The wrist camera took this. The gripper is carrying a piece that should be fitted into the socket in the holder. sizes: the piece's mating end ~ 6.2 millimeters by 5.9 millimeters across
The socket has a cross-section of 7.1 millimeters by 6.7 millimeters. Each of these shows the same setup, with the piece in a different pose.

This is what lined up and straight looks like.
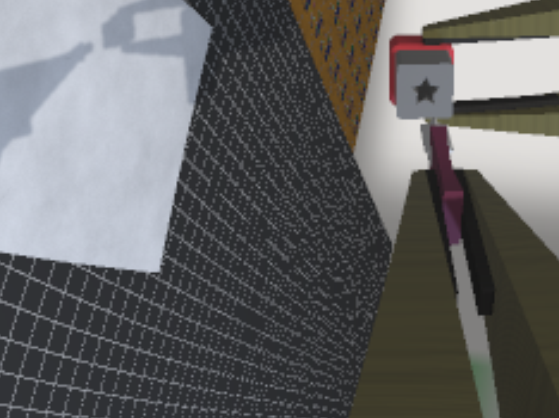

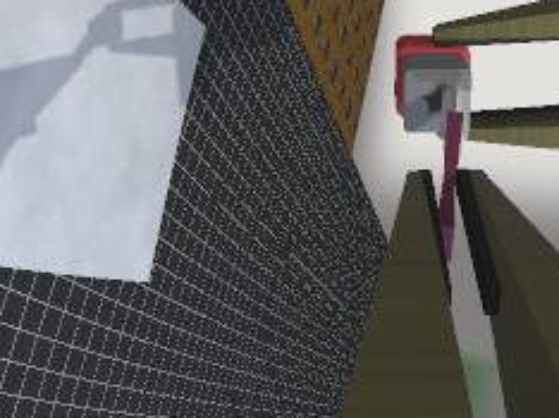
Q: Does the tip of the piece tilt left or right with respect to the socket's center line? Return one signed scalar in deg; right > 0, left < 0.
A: +14.5
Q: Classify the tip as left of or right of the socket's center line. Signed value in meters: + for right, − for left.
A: +0.005
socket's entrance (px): (437, 101)
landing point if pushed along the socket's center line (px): (455, 90)
